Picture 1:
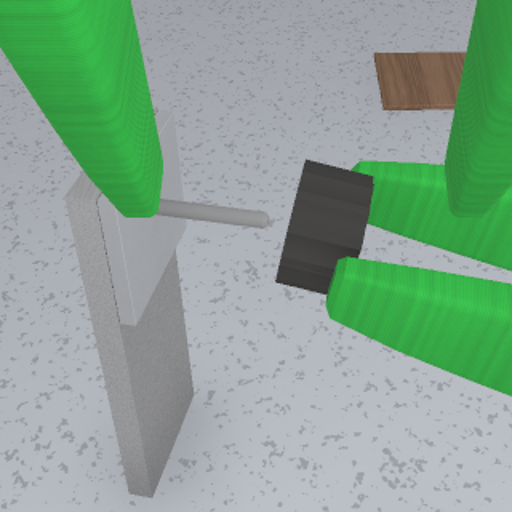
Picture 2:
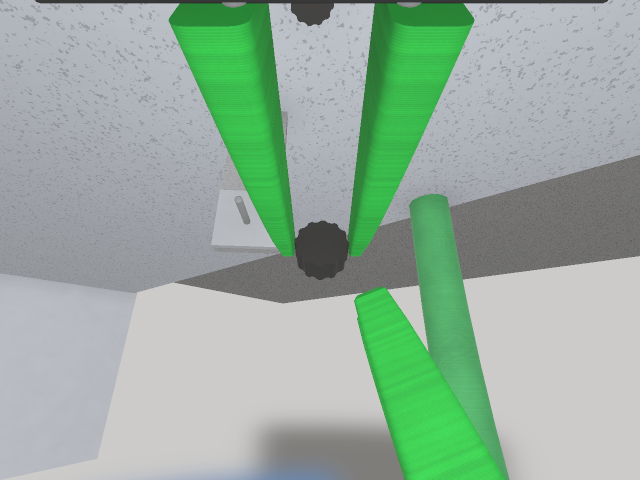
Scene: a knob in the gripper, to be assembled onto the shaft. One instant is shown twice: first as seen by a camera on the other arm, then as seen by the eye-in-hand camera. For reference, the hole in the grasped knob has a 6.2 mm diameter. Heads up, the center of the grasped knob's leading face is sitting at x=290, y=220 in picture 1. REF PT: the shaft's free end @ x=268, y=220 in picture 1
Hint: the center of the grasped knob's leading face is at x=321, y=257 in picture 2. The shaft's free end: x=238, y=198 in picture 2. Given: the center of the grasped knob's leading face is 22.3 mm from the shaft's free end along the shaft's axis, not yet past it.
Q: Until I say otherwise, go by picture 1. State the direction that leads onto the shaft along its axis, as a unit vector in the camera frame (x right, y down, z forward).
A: [-0.98, -0.12, 0.17]
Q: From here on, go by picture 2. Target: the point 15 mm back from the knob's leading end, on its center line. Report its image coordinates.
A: x=321, y=244
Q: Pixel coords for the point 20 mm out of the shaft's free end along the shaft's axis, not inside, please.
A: x=232, y=183
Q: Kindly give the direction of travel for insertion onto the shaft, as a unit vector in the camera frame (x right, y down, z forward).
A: [-0.08, 0.36, 0.93]
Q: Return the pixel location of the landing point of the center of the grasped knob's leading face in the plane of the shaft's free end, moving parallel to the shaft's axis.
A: x=319, y=267
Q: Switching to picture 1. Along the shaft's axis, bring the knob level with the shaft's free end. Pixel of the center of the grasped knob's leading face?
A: x=203, y=209
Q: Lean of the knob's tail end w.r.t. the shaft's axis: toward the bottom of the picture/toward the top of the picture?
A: Down
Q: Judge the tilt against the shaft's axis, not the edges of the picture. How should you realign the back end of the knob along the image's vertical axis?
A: Tilt it up
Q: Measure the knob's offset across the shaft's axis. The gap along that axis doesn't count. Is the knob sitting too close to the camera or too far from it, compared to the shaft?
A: Too close
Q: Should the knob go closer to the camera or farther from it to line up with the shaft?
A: Farther
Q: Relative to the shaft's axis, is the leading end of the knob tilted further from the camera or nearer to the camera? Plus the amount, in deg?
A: Nearer, 11.2°
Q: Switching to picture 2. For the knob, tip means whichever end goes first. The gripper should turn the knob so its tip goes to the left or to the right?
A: So the tip goes to the left.
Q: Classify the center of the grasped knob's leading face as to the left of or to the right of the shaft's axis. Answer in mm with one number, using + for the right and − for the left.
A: +48.3
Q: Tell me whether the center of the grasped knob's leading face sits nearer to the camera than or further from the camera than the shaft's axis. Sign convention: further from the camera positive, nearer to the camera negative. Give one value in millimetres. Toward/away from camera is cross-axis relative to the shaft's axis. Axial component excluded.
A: -62.9
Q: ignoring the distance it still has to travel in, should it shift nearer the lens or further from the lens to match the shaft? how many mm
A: further from the lens, 62.9 mm
